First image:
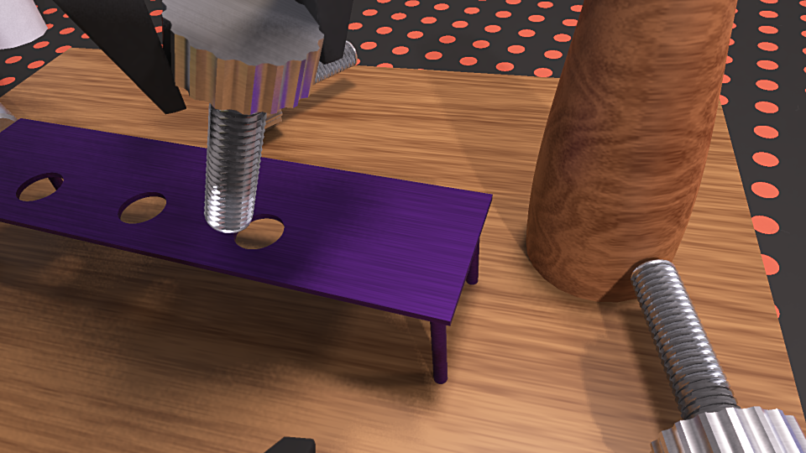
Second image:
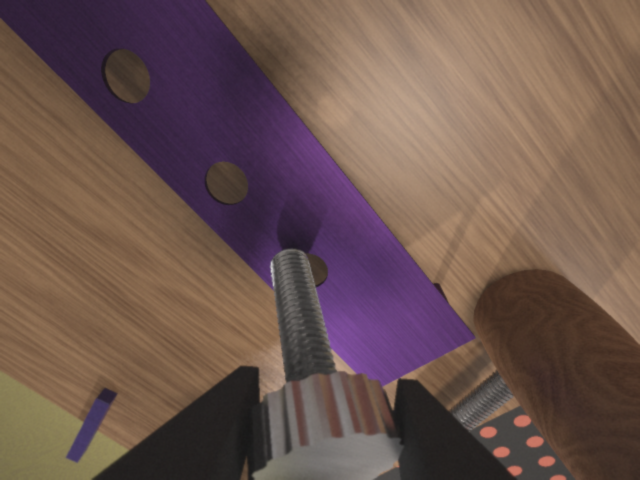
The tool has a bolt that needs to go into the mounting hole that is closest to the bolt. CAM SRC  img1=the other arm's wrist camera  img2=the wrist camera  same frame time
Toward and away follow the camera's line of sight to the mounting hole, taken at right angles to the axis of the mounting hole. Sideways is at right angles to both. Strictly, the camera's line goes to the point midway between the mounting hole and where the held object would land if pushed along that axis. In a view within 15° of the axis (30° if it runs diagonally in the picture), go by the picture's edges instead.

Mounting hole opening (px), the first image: [258, 231]
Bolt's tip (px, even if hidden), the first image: [228, 216]
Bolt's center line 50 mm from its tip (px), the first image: [239, 100]
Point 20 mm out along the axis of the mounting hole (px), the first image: [243, 186]
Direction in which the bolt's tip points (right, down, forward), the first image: [-0.29, 0.63, 0.72]
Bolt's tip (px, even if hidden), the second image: [289, 262]
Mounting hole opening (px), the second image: [308, 271]
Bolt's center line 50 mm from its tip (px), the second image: [310, 373]
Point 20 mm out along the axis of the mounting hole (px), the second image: [302, 297]
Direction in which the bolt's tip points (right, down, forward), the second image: [-0.20, -0.61, 0.77]
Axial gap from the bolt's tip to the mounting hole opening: 5 mm
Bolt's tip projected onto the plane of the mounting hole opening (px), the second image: [291, 256]
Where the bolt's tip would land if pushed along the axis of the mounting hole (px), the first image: [233, 227]
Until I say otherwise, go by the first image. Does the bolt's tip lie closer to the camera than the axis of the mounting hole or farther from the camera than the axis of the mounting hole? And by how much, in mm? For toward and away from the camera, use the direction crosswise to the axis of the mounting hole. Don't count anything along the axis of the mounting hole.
Farther, 6 mm
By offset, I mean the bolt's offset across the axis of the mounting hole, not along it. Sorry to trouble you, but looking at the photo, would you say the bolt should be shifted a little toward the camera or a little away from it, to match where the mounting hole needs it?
toward
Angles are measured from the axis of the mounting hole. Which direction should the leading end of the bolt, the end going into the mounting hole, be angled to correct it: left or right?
right
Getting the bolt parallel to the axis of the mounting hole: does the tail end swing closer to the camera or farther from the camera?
Farther
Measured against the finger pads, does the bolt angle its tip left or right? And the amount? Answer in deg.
Left, 16 degrees
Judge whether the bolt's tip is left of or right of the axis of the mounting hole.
Left
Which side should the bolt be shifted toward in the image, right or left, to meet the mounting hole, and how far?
Right, 8 mm
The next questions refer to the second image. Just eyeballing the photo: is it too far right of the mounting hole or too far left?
It's too far left.
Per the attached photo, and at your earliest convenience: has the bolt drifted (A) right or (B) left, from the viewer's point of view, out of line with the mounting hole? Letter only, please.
B
